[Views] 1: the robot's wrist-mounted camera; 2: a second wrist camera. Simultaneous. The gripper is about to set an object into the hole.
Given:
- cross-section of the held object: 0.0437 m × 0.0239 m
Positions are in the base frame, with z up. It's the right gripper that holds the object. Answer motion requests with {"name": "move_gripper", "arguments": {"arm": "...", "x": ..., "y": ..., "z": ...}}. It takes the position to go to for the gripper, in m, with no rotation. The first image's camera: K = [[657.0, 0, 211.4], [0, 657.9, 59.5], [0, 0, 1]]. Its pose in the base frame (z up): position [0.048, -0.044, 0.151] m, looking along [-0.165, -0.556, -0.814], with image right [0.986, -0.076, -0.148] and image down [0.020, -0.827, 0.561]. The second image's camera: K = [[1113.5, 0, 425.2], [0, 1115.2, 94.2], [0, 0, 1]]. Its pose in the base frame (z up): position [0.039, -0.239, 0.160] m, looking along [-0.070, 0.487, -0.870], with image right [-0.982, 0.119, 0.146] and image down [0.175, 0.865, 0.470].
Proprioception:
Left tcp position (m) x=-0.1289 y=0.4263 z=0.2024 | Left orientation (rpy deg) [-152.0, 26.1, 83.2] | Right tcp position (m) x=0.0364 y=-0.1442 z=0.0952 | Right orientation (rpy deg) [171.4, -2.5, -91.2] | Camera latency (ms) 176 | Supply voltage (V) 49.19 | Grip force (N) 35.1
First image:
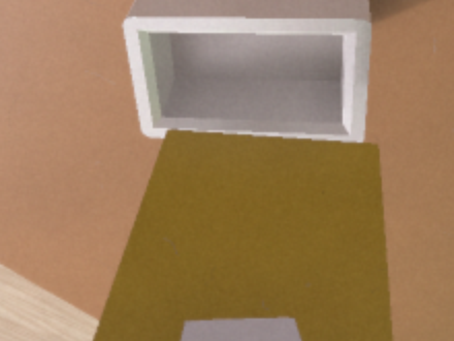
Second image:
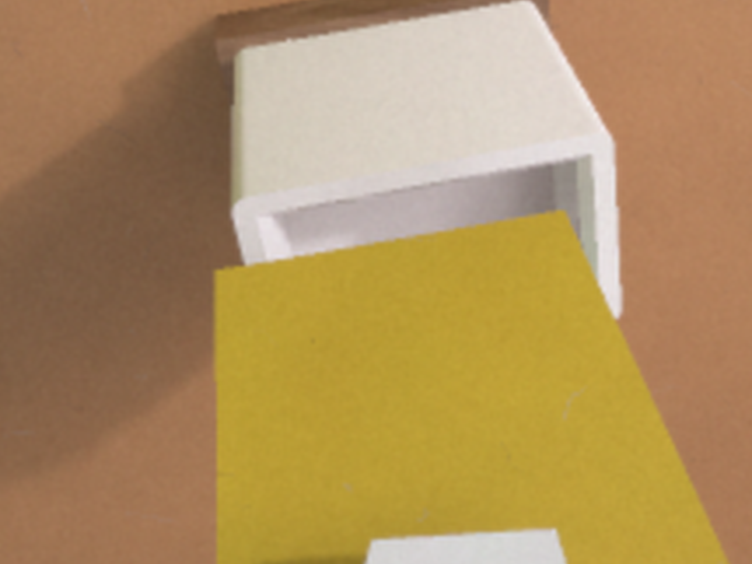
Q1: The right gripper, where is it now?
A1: x=0.0364 y=-0.1442 z=0.0952
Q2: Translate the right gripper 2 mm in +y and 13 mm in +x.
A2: {"name": "move_gripper", "arguments": {"arm": "right", "x": 0.0494, "y": -0.1422, "z": 0.0952}}
